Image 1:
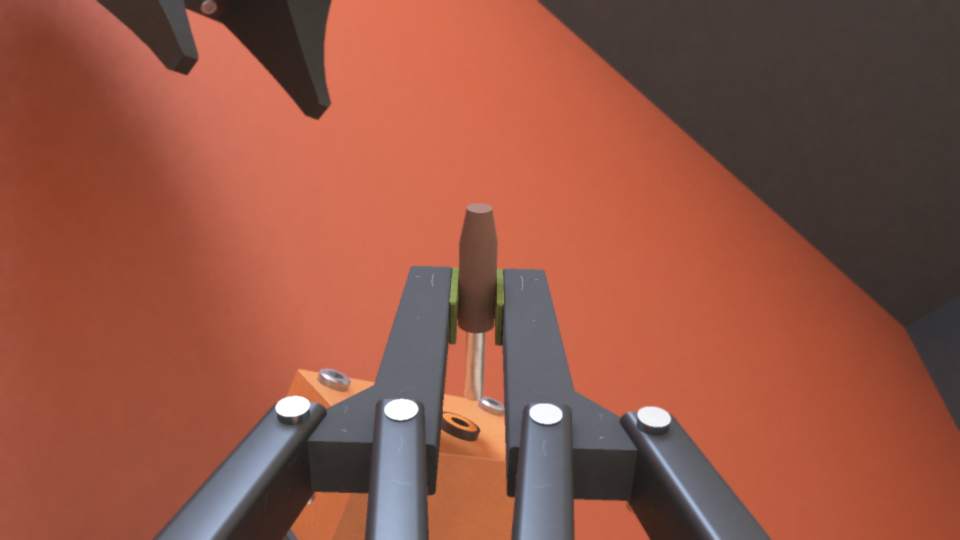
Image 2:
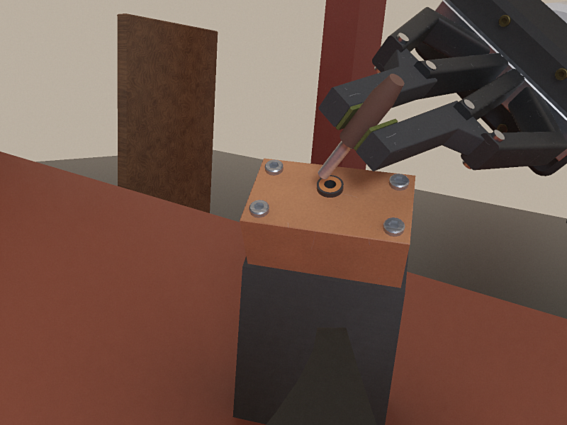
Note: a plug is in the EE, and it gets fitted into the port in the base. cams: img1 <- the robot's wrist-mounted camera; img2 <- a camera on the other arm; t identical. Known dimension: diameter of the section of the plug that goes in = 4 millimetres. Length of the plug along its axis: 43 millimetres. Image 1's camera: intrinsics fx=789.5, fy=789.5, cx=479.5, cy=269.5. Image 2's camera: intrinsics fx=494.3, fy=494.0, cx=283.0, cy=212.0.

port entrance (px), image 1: (459, 422)
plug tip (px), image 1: (474, 397)
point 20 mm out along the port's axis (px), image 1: (497, 335)
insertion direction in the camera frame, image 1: [-0.39, 0.92, 0.10]
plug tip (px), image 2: (322, 175)
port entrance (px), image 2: (330, 184)
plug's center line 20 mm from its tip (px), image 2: (353, 135)
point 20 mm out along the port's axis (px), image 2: (330, 139)
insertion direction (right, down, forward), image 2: [0.06, 0.67, 0.74]
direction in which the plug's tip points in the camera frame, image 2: [-0.43, 0.57, 0.71]
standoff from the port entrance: 5.3 mm
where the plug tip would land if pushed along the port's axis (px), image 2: (322, 186)
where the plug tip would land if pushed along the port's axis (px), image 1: (464, 419)
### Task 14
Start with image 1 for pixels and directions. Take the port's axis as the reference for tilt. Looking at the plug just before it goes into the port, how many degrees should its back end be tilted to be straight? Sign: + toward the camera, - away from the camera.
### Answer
-23.1°
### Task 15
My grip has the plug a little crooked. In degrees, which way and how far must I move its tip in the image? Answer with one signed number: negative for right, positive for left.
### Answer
17.7°
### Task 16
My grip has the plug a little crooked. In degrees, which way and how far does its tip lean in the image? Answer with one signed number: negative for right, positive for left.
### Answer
-17.7°
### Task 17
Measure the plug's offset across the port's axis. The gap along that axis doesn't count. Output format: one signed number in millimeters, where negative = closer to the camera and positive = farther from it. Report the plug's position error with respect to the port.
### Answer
2.9
